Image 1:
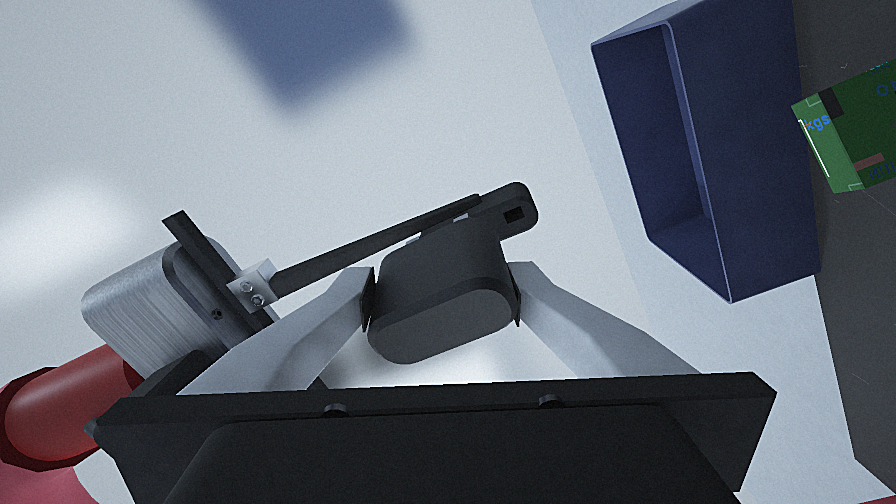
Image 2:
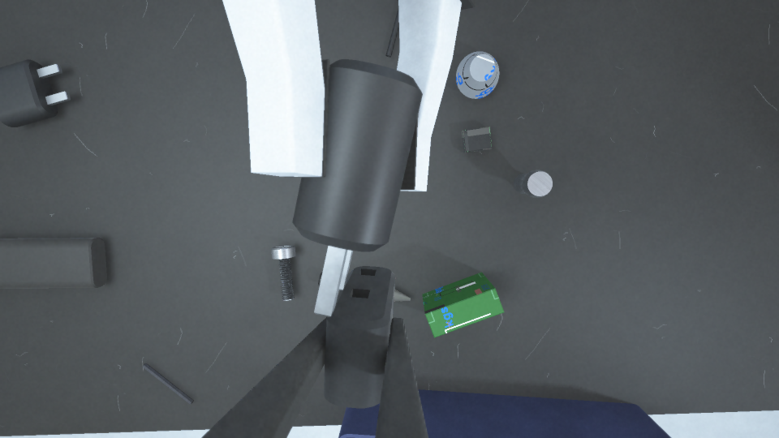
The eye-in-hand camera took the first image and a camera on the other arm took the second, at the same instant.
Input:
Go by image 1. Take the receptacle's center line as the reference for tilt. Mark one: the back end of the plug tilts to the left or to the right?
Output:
right
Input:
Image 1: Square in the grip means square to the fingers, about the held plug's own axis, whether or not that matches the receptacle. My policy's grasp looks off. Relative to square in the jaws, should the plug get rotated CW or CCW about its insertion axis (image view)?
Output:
CW
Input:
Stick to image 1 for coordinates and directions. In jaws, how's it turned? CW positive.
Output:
-27°
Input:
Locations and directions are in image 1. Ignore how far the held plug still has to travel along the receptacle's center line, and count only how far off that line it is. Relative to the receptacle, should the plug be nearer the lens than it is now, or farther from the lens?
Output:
Nearer
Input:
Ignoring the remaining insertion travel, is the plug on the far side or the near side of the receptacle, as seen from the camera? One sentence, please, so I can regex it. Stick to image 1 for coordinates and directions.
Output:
It is on the far side.
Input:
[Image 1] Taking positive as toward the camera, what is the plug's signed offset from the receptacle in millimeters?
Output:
-3.6 mm
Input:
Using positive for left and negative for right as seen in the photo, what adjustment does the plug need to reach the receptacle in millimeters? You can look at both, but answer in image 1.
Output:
-20.1 mm
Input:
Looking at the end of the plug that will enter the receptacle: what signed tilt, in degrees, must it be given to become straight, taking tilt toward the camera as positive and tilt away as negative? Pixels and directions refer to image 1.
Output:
-7°
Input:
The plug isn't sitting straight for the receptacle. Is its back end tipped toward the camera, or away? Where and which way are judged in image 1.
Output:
Away
